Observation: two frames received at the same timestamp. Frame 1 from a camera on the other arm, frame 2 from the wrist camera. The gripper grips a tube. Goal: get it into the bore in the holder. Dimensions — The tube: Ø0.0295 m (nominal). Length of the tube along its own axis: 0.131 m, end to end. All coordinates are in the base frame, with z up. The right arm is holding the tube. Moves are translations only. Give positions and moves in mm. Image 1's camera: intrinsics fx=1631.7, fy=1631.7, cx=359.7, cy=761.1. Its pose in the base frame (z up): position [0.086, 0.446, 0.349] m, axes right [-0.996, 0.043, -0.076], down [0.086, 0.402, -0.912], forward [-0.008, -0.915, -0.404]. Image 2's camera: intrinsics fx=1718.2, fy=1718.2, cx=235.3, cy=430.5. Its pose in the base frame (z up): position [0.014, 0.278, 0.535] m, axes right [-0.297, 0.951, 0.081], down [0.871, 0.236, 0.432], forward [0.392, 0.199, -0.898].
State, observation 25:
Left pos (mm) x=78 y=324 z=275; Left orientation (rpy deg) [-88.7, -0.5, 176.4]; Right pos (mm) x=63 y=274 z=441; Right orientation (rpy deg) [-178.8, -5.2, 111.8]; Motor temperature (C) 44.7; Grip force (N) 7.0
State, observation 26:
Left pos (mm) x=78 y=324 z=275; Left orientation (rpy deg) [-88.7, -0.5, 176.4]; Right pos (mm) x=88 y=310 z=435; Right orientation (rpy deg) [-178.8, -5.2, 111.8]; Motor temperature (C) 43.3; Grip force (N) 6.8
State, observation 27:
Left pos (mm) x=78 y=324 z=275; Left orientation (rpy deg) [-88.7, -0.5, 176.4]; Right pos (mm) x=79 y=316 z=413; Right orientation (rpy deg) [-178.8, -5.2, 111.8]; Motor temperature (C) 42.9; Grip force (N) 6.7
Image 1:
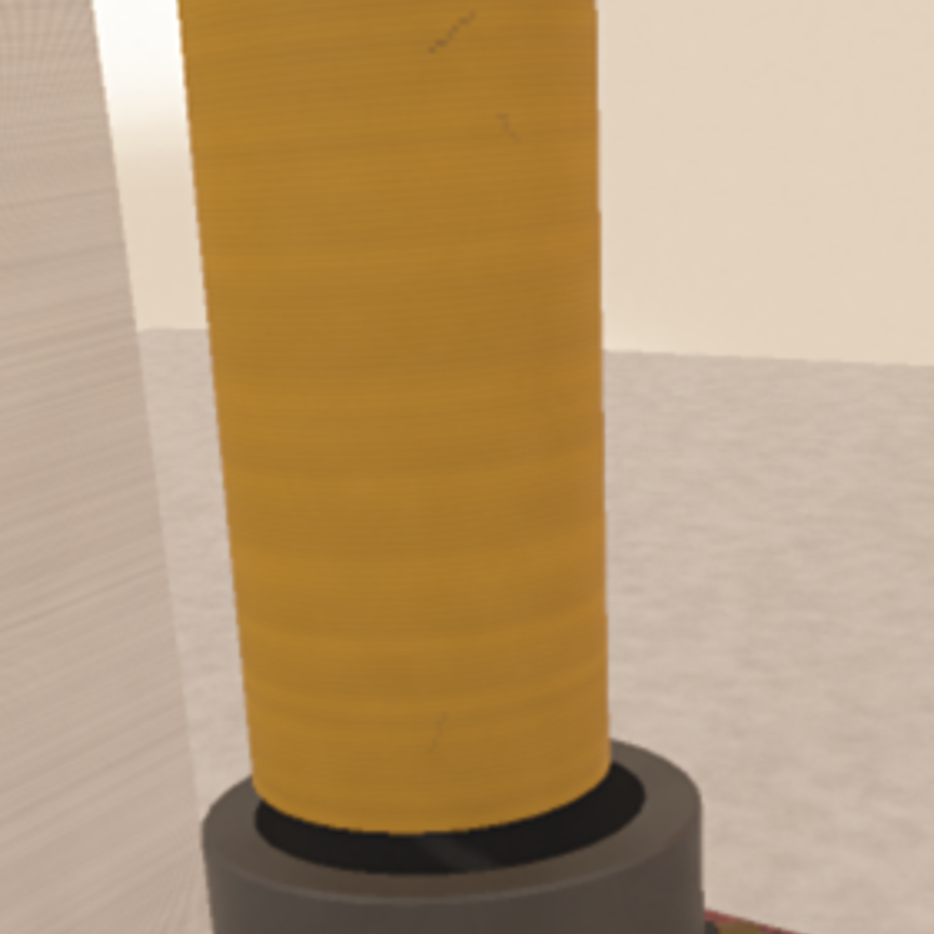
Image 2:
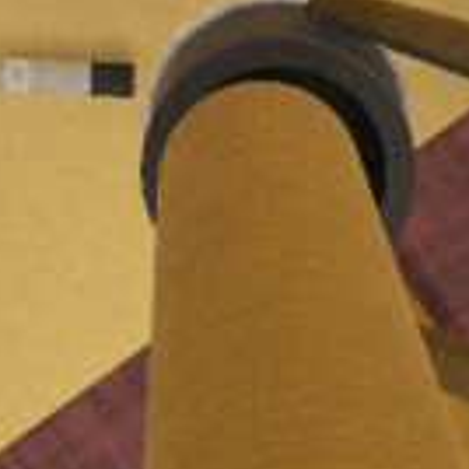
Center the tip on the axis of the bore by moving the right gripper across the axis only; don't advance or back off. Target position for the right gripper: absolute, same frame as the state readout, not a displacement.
x=78 y=318 z=413
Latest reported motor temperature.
42.9 C
